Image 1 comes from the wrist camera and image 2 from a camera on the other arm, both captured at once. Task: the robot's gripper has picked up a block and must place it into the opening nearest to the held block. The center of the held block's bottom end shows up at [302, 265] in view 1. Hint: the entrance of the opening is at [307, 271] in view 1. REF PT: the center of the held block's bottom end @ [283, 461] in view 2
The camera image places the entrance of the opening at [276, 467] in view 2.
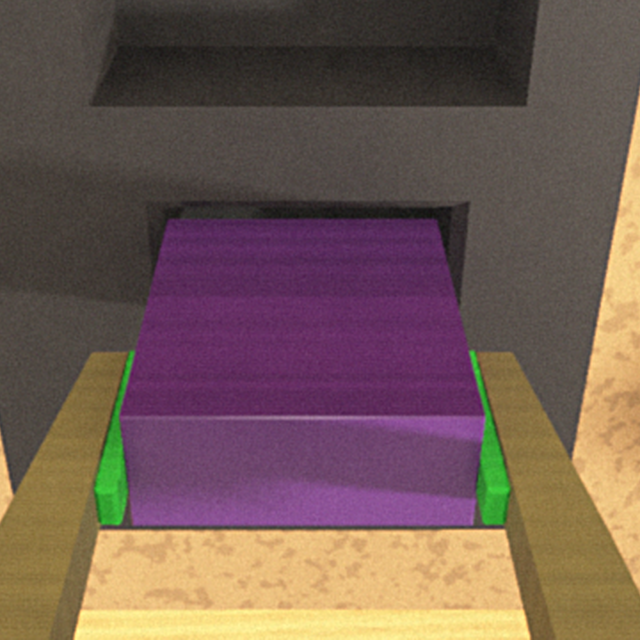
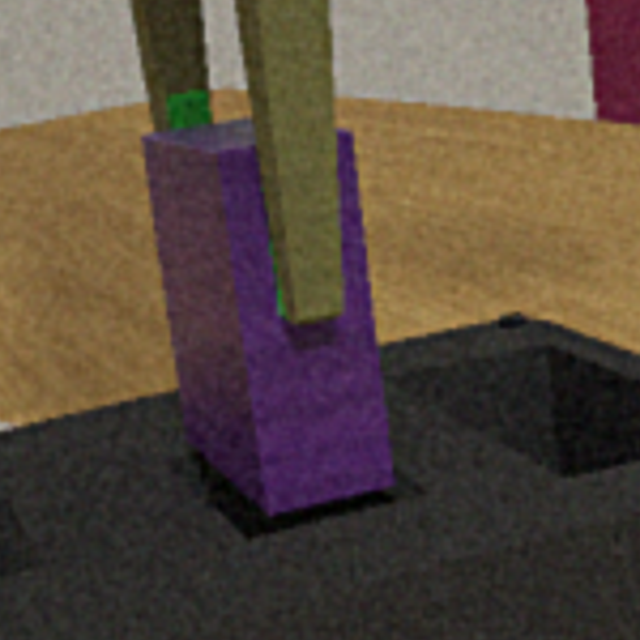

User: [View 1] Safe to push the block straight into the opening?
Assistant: Yes. It's lined up and straight, so slide it straight in.
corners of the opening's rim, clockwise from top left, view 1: [160, 214], [454, 213], [444, 324], [170, 325]
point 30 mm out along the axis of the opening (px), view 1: [309, 410]
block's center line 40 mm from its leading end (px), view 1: [302, 465]
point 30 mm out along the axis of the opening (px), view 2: [241, 229]
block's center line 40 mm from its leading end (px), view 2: [239, 143]
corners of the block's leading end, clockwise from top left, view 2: [187, 440], [294, 416], [394, 486], [268, 516]
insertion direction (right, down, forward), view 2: [0.10, 0.91, 0.40]
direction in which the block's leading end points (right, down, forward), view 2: [0.09, 0.92, 0.39]
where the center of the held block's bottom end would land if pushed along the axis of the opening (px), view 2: [283, 463]
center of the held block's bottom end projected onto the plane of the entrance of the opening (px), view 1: [302, 264]

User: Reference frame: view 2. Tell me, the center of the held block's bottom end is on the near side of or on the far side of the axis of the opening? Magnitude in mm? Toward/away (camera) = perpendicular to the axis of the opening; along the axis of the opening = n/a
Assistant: far side, 1.0 mm

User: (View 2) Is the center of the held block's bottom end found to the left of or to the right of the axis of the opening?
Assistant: right

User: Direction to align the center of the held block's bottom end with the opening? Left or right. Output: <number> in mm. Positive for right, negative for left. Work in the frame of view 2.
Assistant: -0.9
